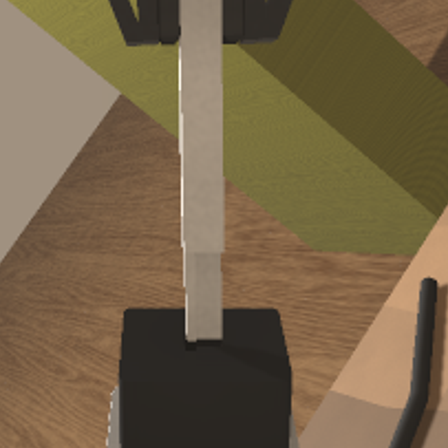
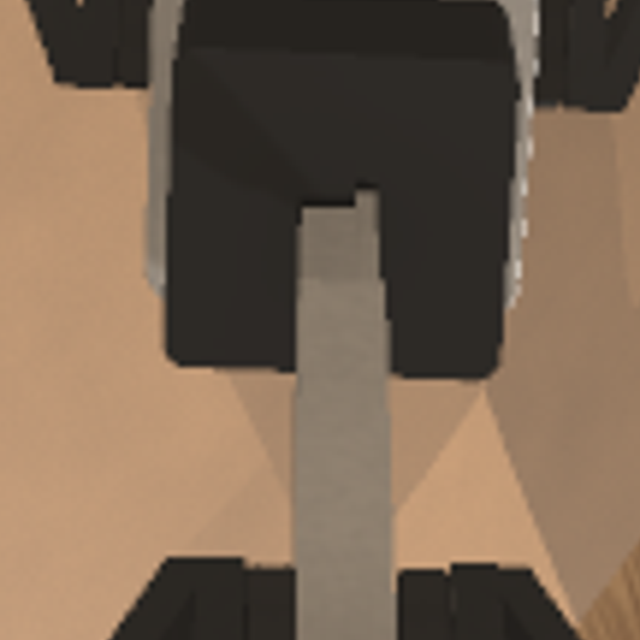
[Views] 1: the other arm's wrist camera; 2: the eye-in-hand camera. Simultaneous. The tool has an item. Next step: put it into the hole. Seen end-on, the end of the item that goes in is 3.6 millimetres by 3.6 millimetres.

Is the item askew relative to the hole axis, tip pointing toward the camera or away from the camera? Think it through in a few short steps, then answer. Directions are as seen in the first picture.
If it were straight, the item would be seen about 64° from end-on
It's seen about 79° from end-on
Its tail end leans 79 - 64 = 15° away from the camera, so its tip points toward the camera
Final answer: toward
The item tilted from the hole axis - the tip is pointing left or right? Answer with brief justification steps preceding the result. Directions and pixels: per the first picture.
Tip at x=203, y=337
30 mm back along its center line: x=199, y=38
If it were straight, that would be at x=208, y=44
The difference has a component of 9.3 px left
At about 10.51 px/mm, that's 9.3 / 10.51 = 0.9 mm
Its tail end leans asin(0.9 / 30) = 2° that way, so its tip points right
Final answer: right
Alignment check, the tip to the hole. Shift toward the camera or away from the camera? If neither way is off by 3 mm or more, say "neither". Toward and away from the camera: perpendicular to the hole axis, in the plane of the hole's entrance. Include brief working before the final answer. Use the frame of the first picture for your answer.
The first picture: tip at x=203, y=337, hole at x=203, y=342
The second picture: tip at x=337, y=221, hole at x=338, y=217
Let g be the gap along the axis, d the offset away from the first picture's camera, and s the offset to the right in the first picture
s ≈ 0.0 mm
In the first picture it looks 0.5 mm out along the axis: 0.89 g + 0.45 d = 0.5
In the second picture it looks 0.2 mm out along the axis: 0.37 g + 0.93 d - 0.08 s = 0.2
Solving: g = 0.6 mm, d = 0.0 mm
Final answer: neither
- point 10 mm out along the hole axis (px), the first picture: x=204, y=251
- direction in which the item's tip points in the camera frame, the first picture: [0.02, 0.99, 0.15]
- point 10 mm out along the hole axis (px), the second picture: x=338, y=298
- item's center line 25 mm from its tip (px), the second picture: x=342, y=579
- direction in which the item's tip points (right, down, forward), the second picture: [0.02, -0.56, 0.83]
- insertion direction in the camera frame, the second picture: [0.03, -0.32, 0.95]
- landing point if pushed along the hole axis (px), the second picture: x=337, y=216
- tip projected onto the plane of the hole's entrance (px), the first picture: x=203, y=342
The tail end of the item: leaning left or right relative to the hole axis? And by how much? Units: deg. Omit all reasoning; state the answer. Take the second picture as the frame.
0°
